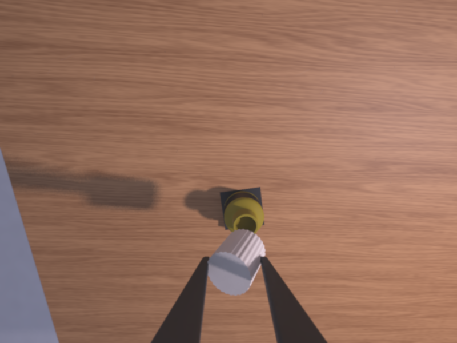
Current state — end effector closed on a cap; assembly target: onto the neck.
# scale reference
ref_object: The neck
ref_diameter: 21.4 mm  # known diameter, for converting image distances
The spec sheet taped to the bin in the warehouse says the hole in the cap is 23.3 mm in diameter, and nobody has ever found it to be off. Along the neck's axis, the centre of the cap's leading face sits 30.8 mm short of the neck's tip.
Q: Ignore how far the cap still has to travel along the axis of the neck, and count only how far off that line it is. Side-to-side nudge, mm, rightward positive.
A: 3.3 mm
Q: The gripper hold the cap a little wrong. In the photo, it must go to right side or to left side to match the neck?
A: Right side
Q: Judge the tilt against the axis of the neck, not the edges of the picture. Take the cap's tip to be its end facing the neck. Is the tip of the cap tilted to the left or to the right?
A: The tip is tilted to the right.
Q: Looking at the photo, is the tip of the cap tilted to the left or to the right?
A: To the right.
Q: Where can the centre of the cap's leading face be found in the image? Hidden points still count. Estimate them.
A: [245, 248]
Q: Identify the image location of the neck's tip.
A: [245, 226]
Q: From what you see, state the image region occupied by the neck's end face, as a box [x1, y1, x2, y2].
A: [233, 214, 258, 237]
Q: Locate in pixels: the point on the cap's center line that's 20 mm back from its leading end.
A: [235, 263]
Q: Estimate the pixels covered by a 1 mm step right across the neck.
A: 1.2
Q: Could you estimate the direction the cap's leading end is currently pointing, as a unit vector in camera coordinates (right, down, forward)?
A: [0.39, -0.23, 0.89]
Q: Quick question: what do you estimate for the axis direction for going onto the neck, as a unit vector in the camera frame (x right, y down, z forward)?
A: [-0.01, -0.21, 0.98]
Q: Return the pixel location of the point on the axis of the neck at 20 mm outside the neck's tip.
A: [248, 237]
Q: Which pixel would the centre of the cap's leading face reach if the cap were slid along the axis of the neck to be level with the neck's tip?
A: [242, 229]
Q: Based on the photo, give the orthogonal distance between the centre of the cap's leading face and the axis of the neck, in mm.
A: 3.9
